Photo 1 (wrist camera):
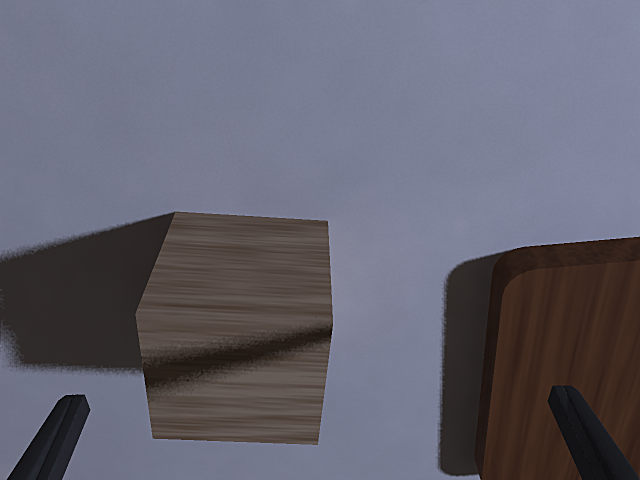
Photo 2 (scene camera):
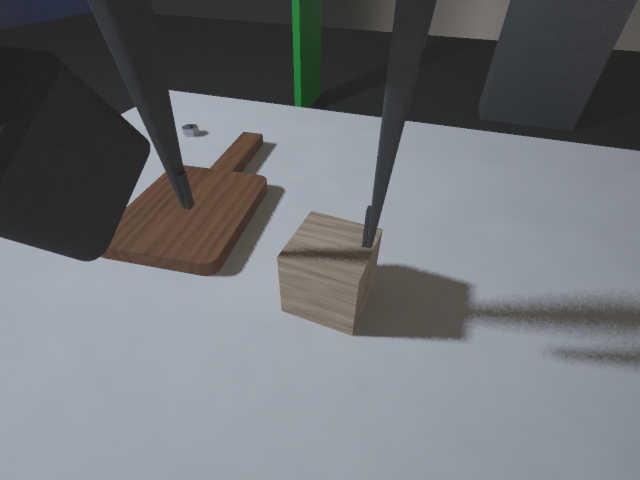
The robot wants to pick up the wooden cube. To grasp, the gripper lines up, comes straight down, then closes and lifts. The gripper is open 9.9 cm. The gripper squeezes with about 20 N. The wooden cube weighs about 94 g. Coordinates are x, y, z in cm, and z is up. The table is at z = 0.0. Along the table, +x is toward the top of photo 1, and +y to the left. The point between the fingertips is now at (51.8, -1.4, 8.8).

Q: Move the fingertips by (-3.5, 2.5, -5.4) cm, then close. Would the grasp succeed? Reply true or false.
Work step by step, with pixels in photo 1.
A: Open fingertips: (91, 341) and (390, 335)
Their height above the table: 3.4 cm
Way in: clear.
The fingers overlap it by 2.0 cm from their tips.
Width at the pads: 5.3 cm
Once gripped, the pads press on it about 5° from head-on.
Weight: about 94 g
Center of mass: (244, 324), 0.0 cm horizontally from the middle of where it's gripped
The pads can hold that.
Answer: true

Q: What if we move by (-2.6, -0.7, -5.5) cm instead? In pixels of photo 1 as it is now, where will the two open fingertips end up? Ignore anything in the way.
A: (185, 319) and (490, 314)

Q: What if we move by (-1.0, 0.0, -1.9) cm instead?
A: (122, 366) and (512, 359)
